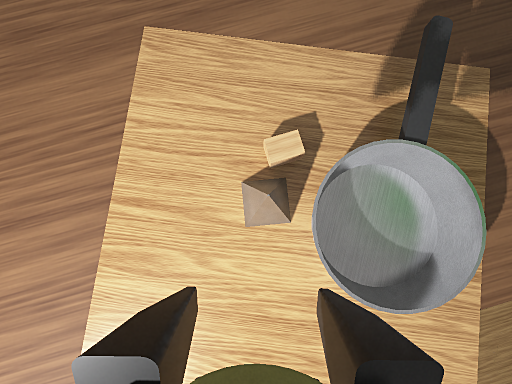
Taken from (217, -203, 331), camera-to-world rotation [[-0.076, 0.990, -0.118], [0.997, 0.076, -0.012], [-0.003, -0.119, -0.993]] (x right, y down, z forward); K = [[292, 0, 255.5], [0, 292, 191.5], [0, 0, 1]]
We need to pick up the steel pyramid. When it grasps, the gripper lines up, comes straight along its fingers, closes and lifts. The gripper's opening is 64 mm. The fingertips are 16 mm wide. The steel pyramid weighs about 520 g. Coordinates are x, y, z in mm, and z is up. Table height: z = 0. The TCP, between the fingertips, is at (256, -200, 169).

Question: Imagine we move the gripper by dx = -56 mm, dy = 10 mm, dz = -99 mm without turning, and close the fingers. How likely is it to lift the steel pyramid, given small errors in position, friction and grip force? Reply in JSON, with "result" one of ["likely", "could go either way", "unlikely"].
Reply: {"result": "unlikely"}

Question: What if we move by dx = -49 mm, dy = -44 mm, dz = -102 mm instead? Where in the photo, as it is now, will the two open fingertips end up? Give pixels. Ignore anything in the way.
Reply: (176, 211) and (247, 212)

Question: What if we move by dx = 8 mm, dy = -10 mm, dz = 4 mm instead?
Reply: (175, 314) and (298, 316)
